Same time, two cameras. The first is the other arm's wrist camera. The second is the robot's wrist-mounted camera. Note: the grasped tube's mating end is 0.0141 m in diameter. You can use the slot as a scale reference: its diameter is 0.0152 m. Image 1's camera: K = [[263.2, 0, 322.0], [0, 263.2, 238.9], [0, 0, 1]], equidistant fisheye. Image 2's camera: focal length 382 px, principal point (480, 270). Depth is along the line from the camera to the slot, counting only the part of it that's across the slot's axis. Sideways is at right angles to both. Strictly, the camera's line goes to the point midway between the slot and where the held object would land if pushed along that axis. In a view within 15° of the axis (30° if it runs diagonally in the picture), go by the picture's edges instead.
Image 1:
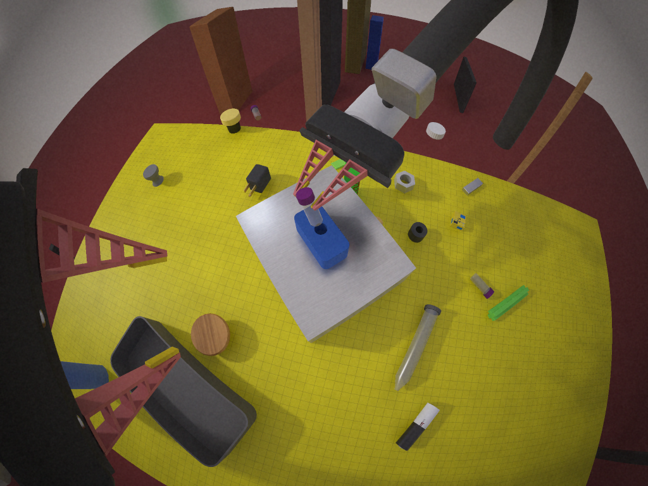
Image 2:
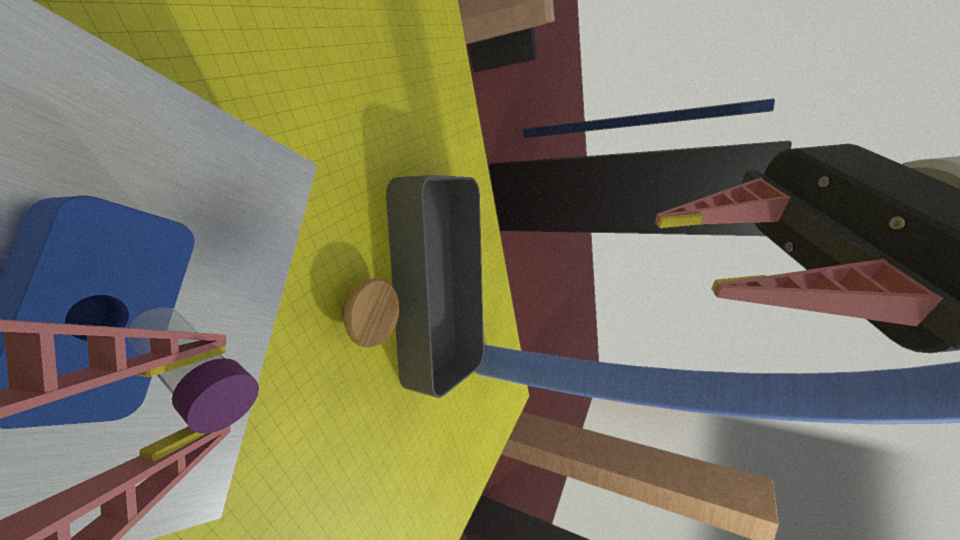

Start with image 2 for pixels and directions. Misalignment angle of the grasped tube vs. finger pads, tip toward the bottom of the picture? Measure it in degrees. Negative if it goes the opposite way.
-21

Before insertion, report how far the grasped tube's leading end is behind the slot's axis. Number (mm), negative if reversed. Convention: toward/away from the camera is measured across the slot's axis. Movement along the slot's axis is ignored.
5.1

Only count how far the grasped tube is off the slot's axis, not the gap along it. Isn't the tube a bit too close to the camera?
No

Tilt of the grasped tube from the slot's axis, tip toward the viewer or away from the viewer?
Toward

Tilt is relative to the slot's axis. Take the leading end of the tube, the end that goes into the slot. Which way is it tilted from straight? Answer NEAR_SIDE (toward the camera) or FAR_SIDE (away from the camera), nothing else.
NEAR_SIDE

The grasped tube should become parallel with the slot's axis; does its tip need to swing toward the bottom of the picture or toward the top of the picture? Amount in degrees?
Down, 17°

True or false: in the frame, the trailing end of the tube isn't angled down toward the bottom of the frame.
False

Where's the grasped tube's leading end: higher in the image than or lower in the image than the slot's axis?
Higher

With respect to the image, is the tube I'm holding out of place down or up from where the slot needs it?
up

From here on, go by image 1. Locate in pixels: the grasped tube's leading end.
(316, 221)

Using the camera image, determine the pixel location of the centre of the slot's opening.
(320, 228)

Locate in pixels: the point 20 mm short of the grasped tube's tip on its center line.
(311, 209)

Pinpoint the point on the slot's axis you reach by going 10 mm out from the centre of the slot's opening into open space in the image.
(320, 224)

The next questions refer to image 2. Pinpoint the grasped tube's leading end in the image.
(155, 326)

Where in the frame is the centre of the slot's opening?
(98, 318)

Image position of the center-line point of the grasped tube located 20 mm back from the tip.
(185, 359)

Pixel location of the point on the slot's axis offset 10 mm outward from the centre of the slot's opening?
(111, 322)

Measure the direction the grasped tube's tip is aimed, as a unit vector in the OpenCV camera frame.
[-0.80, -0.41, 0.44]

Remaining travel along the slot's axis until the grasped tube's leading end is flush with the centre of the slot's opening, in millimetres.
24.7 mm

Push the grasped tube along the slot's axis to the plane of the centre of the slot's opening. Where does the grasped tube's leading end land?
(122, 316)

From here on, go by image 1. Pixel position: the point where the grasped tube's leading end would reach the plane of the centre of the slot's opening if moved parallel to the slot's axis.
(317, 232)

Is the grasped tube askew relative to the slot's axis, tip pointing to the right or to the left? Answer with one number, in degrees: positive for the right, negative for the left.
14

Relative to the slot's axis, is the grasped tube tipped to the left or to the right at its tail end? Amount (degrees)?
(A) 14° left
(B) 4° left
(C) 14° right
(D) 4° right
A
